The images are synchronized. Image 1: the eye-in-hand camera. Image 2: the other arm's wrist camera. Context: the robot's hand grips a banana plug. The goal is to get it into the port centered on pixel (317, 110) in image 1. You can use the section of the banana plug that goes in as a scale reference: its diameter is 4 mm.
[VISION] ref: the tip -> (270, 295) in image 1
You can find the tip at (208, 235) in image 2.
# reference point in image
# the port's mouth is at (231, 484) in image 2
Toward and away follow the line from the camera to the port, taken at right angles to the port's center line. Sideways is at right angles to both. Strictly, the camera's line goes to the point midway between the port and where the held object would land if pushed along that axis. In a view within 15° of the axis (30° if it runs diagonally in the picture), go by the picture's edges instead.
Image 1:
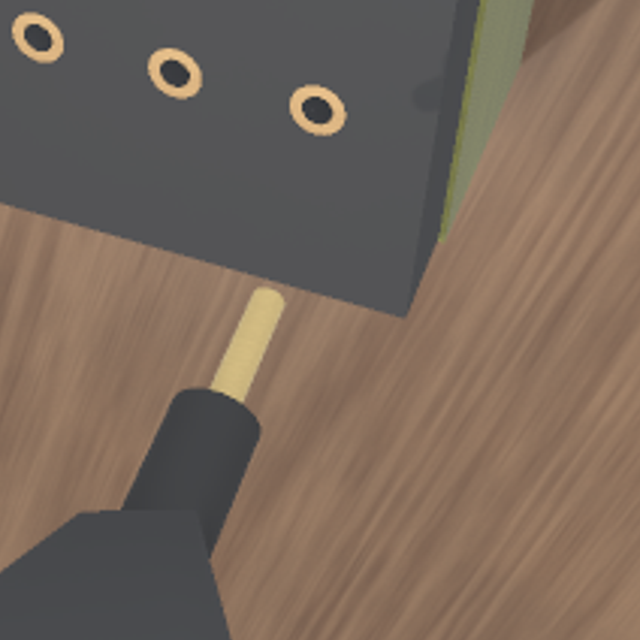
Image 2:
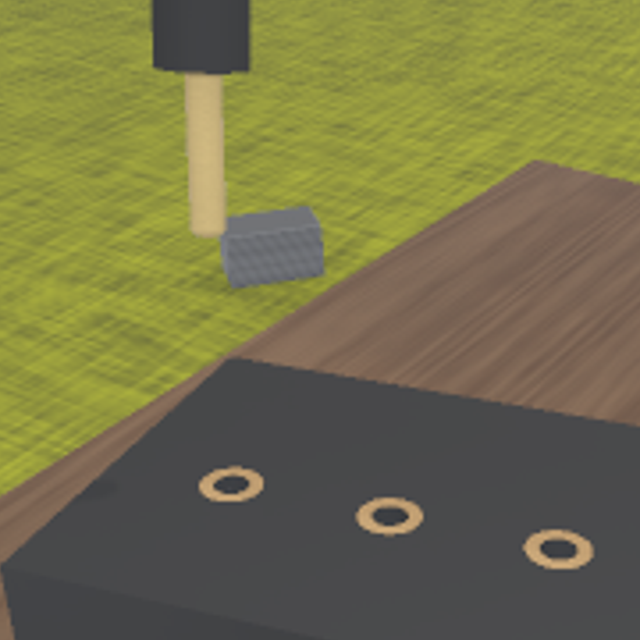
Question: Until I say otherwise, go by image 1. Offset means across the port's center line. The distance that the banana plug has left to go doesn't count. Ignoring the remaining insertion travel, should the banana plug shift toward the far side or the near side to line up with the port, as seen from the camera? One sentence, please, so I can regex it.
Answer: It should shift toward the near side.
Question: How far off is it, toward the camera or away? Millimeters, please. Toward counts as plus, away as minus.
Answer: -5.4 mm
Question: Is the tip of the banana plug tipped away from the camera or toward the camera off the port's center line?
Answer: Toward
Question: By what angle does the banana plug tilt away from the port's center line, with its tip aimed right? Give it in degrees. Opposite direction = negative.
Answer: -4
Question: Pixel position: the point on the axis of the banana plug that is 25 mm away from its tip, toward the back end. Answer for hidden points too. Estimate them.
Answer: (192, 472)
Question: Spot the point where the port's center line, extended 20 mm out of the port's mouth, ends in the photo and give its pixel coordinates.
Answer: (264, 198)
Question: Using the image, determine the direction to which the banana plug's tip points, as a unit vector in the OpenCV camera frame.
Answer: [0.28, -0.64, 0.71]
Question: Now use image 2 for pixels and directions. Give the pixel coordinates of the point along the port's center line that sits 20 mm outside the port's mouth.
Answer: (219, 333)
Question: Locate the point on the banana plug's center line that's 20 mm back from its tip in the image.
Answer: (202, 49)
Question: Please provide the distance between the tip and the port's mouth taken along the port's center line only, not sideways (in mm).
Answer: 28.4 mm
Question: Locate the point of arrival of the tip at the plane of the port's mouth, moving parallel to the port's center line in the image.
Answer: (226, 451)
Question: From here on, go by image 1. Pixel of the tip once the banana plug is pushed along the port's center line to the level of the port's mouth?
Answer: (343, 161)
